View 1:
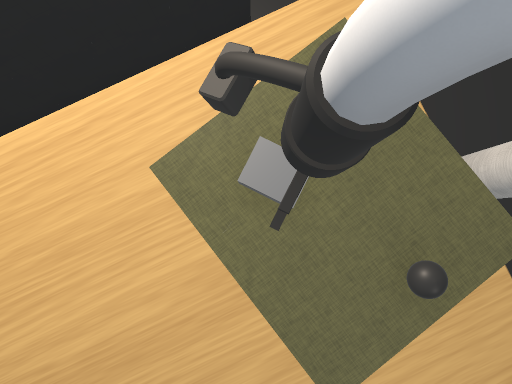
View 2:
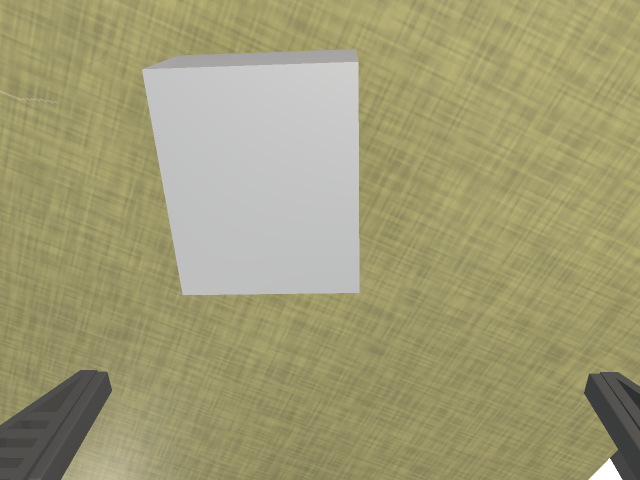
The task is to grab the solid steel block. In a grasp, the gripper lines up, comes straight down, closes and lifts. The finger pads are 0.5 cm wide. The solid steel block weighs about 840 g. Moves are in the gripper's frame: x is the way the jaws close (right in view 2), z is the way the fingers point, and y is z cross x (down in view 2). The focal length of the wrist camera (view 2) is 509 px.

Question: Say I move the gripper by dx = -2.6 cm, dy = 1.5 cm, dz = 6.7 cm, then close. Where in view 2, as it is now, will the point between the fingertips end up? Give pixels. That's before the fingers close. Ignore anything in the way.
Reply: (262, 276)

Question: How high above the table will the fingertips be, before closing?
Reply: 1.7 cm

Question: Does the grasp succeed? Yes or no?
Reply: No

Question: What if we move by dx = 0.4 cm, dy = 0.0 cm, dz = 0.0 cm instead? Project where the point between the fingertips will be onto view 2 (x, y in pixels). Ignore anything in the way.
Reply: (363, 381)

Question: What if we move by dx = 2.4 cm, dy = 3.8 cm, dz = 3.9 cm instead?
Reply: (427, 391)
